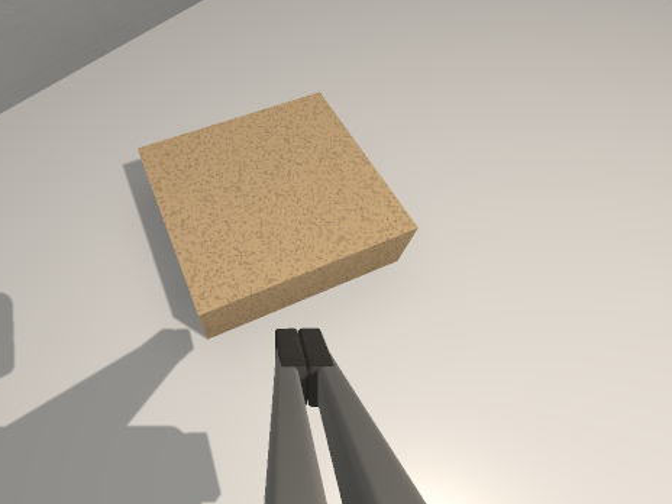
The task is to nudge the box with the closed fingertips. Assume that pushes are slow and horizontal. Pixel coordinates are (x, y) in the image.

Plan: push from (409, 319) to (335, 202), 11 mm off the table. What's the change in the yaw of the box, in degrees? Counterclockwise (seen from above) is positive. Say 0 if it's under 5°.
24
